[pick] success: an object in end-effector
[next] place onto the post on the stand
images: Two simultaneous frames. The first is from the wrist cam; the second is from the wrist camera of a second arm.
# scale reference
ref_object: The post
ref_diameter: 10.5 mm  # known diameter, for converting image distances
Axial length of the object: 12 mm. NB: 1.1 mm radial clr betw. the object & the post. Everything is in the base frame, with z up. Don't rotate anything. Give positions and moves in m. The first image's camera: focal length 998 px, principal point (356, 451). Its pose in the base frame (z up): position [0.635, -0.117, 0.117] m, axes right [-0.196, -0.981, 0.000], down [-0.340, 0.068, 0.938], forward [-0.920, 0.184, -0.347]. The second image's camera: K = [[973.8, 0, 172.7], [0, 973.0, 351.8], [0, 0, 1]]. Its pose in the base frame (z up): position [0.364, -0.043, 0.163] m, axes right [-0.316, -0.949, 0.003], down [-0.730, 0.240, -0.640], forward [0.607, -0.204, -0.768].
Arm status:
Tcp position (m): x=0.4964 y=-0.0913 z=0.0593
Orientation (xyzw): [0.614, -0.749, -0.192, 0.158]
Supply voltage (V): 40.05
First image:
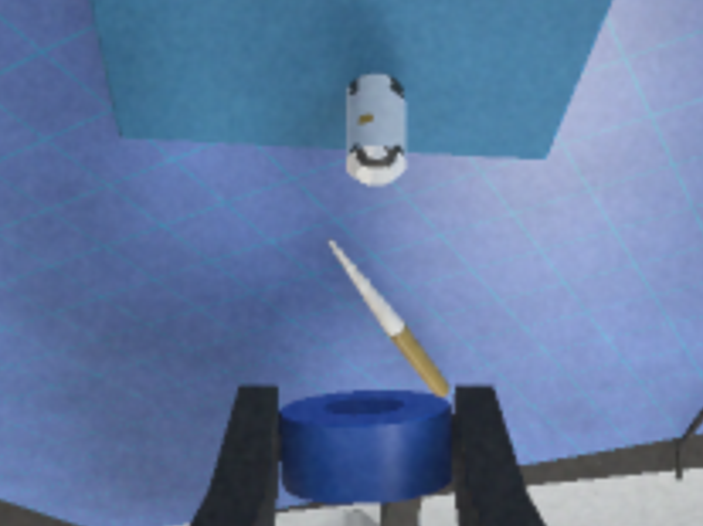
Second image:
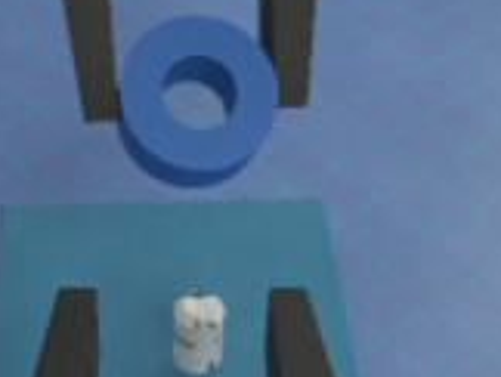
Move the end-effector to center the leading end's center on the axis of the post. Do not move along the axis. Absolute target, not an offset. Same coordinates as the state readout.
x=0.4921 y=-0.0927 z=0.0593

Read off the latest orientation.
[0.614, -0.749, -0.192, 0.158]
